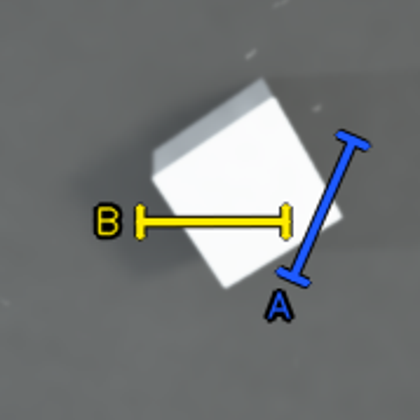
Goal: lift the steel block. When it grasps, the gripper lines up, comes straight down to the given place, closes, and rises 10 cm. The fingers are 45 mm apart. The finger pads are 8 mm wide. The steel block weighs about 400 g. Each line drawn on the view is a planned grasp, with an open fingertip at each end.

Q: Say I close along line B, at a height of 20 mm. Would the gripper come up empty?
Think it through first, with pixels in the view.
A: Open fingertips: (140, 222) and (286, 221)
Way in: a finger hits the steel block at (292, 222).
Answer: Yes.
